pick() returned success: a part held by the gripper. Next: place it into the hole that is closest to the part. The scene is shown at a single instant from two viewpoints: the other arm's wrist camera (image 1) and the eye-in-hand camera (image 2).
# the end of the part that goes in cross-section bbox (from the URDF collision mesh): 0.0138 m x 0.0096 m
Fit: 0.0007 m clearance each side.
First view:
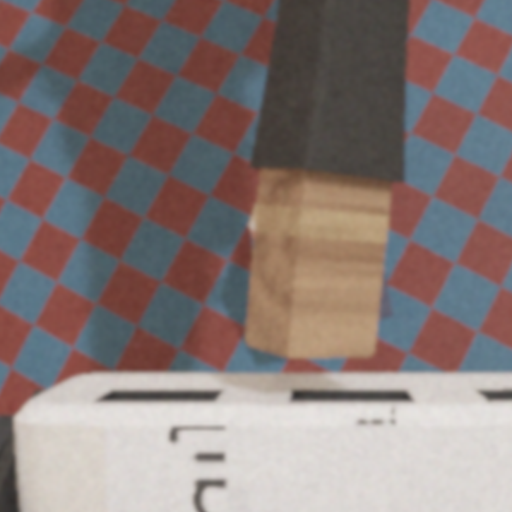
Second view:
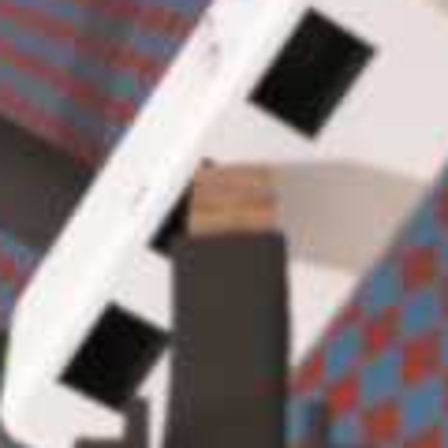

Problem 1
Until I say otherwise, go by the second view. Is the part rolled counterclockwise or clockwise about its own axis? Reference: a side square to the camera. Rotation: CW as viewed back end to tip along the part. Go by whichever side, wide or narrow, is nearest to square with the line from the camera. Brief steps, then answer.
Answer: Across its tip, its midline runs from x=201, y=210 to x=270, y=206
Square to the camera, that would run from x=201, y=207 to x=270, y=210
So it's rolled about 6° counterclockwise
So: counterclockwise

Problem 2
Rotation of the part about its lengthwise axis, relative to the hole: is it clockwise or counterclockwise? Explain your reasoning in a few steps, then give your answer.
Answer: Across its tip, its midline runs from x=201, y=210 to x=270, y=206
Matched to the hole, that would run from x=206, y=191 to x=264, y=226
So it's rolled about 38° counterclockwise
So: counterclockwise

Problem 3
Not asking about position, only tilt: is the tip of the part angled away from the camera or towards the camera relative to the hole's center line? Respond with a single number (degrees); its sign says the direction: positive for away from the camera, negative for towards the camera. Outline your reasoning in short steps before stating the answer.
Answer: Tip at x=236, y=208
50 mm back along its center line: x=227, y=424
If it were straight, that would be at x=272, y=401
The difference has a component of 16.9 px away from the camera
At about 8.47 px/mm, that's 16.9 / 8.47 = 2.0 mm
Its back end leans asin(2.0 / 50) = 2° that way, so its tip points towards the camera
So: -2

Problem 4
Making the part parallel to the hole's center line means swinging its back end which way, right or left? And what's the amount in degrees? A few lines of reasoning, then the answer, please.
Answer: Tip at x=236, y=208
50 mm back along its center line: x=227, y=424
If it were straight, that would be at x=272, y=401
The difference has a component of 48.1 px left
At about 9.92 px/mm, that's 48.1 / 9.92 = 4.8 mm
Its back end leans asin(4.8 / 50) = 6° that way, so its tip points right
So: 6° right

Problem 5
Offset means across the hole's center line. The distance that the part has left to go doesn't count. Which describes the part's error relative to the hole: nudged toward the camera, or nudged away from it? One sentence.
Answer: It's nudged toward the camera.

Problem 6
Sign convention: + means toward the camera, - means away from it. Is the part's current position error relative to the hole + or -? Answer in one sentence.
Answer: The error is +.
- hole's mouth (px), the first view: x=351, y=395
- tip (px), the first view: x=309, y=351
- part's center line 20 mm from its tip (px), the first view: x=324, y=195
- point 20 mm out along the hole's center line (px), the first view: x=351, y=240
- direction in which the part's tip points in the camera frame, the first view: [-0.10, 0.98, 0.15]
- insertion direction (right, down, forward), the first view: [0.00, 0.99, 0.10]
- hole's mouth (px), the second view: x=209, y=222
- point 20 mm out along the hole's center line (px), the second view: x=218, y=285
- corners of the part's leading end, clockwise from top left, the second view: x=197, y=165, x=267, y=161, x=273, y=250, x=205, y=254
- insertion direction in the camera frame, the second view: [-0.07, -0.47, 0.88]
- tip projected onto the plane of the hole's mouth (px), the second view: x=232, y=192
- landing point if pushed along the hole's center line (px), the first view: x=309, y=395
